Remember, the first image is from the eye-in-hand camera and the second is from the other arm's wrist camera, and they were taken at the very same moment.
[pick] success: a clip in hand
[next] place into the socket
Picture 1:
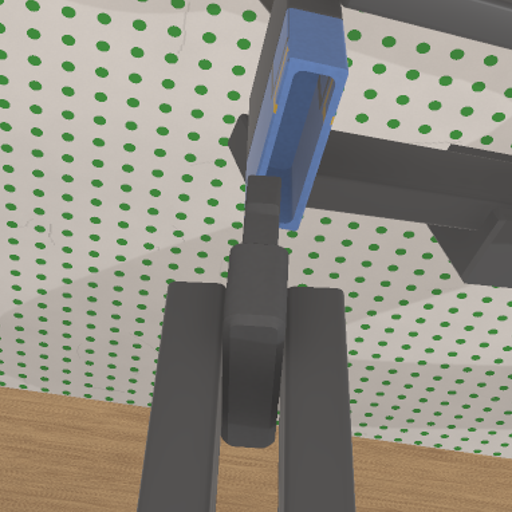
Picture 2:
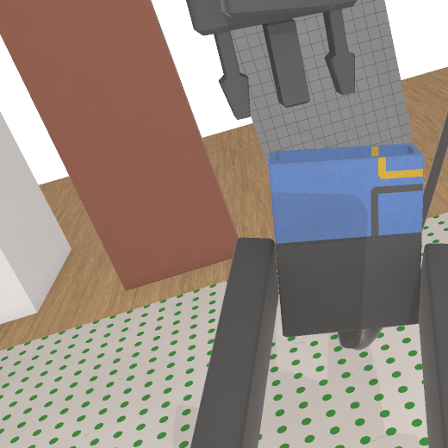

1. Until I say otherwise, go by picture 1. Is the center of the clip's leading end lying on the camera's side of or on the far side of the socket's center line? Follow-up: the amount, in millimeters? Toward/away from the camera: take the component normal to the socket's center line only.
8.6 mm to the far side
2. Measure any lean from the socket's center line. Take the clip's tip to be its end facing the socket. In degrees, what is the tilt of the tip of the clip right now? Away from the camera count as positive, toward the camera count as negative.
-8°
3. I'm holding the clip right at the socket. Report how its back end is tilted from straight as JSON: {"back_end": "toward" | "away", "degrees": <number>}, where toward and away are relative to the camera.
{"back_end": "away", "degrees": 8}
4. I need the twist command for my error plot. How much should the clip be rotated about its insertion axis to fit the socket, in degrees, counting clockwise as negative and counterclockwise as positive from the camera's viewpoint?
-10°
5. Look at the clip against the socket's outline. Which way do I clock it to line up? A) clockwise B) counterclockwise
A
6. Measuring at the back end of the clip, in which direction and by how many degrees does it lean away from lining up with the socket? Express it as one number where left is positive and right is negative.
+2°
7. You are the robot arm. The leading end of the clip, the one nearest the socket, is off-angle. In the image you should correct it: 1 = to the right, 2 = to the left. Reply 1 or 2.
2
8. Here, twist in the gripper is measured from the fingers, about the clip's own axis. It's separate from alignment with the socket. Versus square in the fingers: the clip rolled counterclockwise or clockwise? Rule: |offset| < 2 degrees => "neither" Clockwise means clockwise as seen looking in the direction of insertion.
neither
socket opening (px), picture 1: [293, 151]
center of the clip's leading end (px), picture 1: [261, 233]
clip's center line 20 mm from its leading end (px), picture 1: [254, 332]
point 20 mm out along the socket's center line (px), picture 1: [294, 228]
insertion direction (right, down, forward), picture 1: [0.01, -0.67, 0.74]
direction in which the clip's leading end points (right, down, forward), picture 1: [0.05, -0.76, 0.65]
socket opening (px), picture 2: [345, 153]
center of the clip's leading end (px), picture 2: [294, 103]
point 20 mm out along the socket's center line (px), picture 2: [342, 52]
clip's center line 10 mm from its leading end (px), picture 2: [284, 52]
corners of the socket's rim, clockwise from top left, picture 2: [274, 152], [409, 144], [416, 153], [275, 162]
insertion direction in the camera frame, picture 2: [0.01, 0.90, 0.44]
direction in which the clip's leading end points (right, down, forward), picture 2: [0.15, 0.88, 0.45]
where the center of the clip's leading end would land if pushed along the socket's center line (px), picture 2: [297, 151]
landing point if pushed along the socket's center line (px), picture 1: [262, 195]
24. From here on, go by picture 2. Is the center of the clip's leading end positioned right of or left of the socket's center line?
left
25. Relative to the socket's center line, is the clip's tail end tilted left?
yes
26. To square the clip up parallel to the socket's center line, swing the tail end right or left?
right
